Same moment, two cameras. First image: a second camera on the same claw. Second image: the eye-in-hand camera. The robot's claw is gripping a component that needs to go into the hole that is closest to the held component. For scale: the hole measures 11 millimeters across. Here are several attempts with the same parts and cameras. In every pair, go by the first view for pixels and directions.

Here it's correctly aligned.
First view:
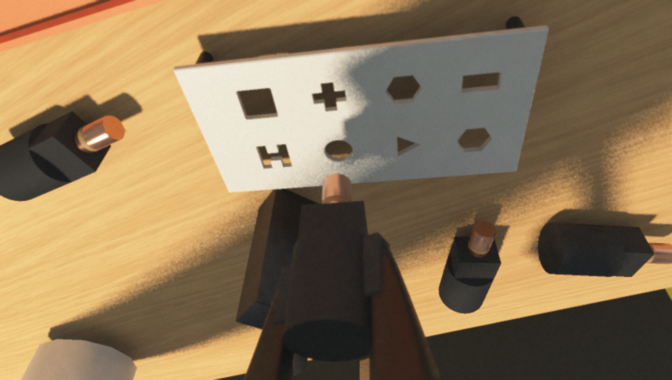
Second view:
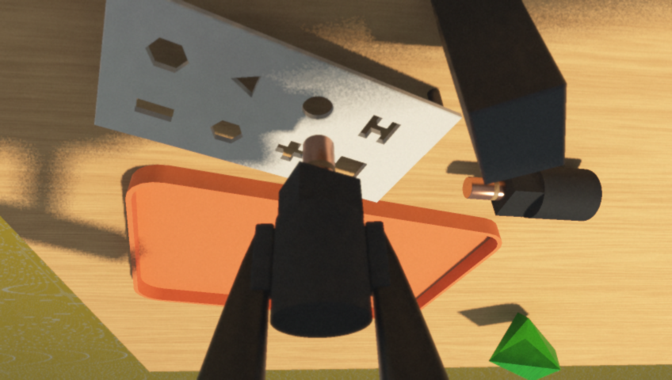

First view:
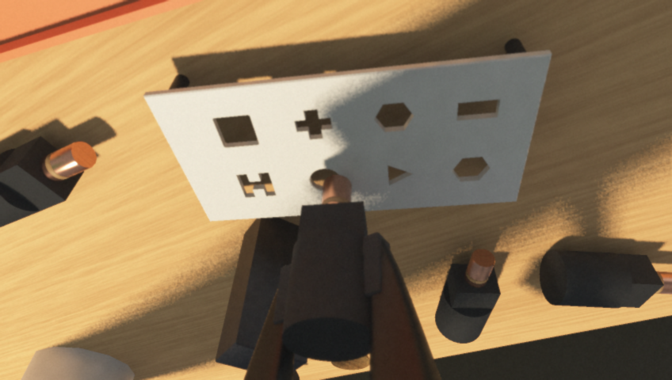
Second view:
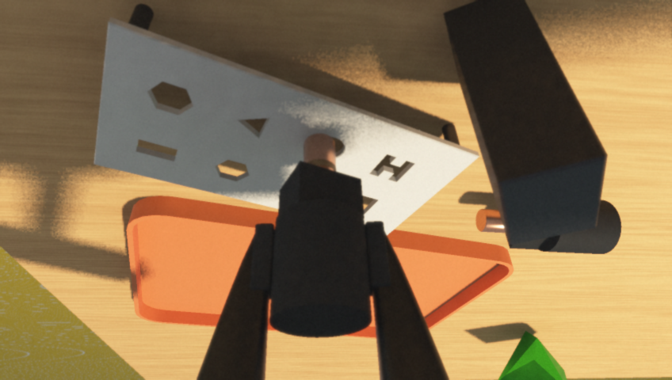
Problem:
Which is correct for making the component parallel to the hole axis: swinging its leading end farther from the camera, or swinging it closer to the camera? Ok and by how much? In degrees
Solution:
Closer, 1°

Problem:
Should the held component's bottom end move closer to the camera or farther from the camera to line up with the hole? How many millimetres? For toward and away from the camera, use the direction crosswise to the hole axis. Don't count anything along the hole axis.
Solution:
Closer, 1.0 mm

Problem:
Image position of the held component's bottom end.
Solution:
(337, 184)

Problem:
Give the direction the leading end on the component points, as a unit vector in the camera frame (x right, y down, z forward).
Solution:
[0.04, -0.71, 0.71]

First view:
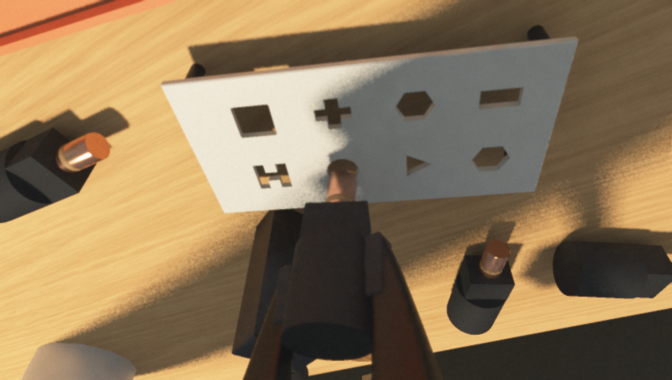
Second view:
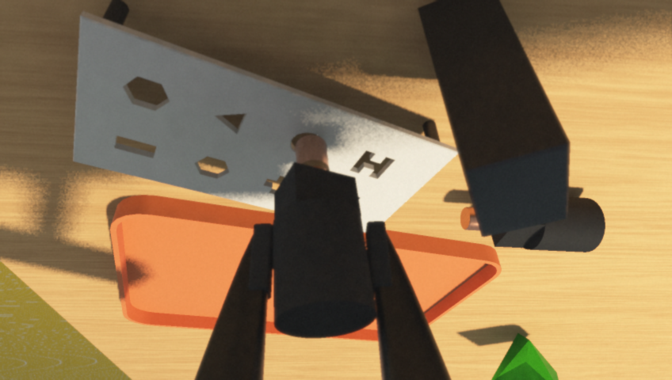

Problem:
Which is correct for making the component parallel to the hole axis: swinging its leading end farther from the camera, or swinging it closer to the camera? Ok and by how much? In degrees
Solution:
Farther, 2°

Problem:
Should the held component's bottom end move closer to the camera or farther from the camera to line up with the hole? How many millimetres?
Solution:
Closer, 2.5 mm

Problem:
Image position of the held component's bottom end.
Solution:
(342, 180)

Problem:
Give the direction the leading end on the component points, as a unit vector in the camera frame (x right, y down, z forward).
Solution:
[0.08, -0.75, 0.66]

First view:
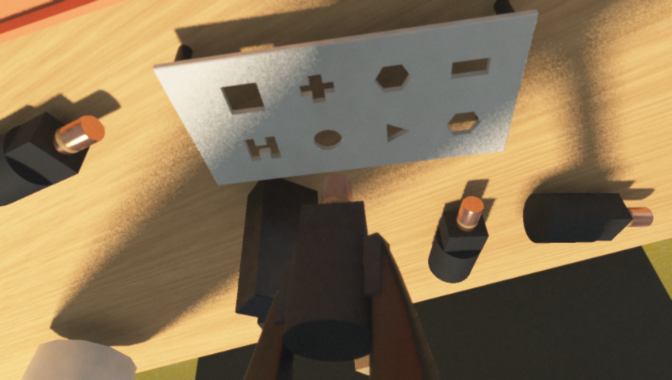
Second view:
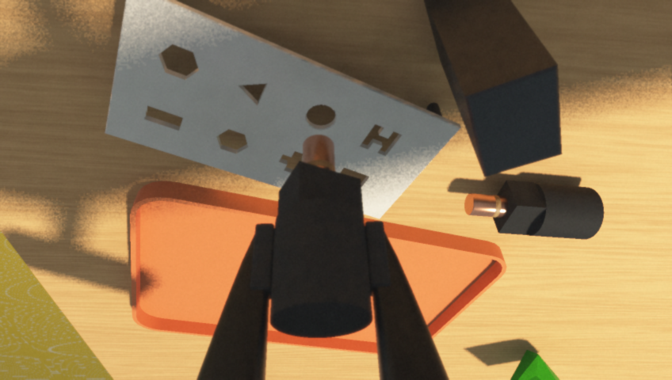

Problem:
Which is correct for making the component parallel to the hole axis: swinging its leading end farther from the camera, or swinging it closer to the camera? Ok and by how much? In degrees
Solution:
Closer, 5°

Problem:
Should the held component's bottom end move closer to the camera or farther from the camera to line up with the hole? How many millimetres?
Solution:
Closer, 2.3 mm

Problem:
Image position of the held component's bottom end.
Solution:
(337, 183)

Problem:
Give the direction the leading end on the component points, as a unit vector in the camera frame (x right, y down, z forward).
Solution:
[0.03, -0.72, 0.69]

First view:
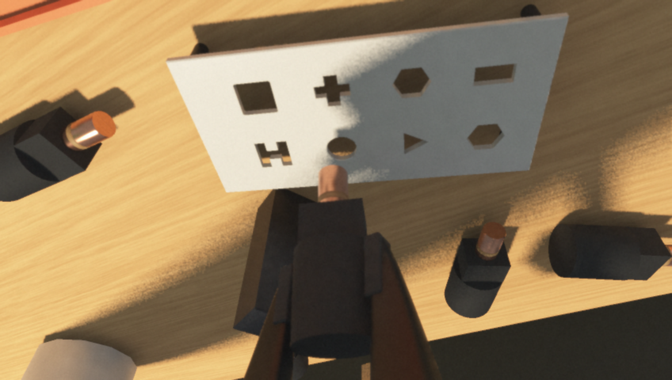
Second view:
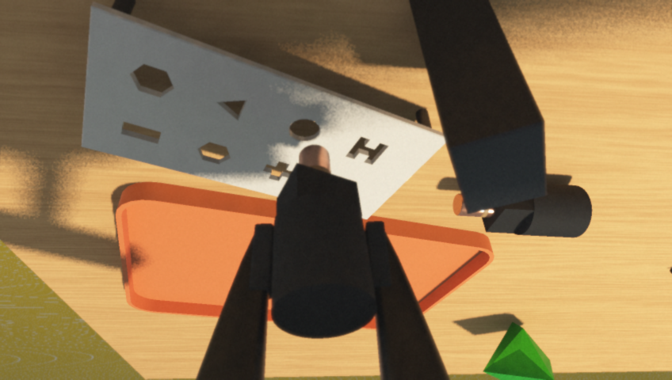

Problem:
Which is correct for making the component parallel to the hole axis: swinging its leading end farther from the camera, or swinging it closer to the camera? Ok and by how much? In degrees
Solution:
Farther, 9°

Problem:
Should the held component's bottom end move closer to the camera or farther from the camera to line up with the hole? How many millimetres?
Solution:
Closer, 1.6 mm

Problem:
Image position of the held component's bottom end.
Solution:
(332, 173)

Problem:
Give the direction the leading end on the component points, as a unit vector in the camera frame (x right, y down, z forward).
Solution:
[-0.03, -0.82, 0.57]
